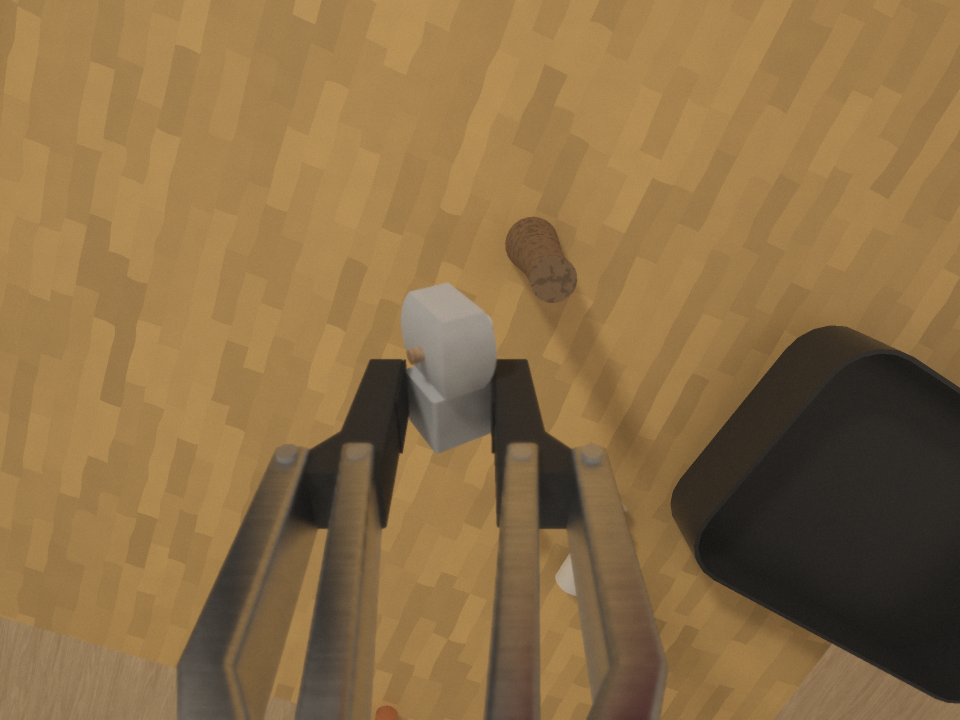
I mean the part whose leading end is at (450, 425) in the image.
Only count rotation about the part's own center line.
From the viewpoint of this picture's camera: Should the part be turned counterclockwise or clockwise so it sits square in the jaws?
clockwise
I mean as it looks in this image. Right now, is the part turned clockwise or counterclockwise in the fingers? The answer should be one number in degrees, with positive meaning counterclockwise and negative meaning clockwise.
30
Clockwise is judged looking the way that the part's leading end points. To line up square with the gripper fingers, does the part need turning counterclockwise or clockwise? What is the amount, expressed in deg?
30° clockwise
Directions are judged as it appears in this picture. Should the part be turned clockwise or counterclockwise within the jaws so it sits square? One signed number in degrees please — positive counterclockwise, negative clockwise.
-30
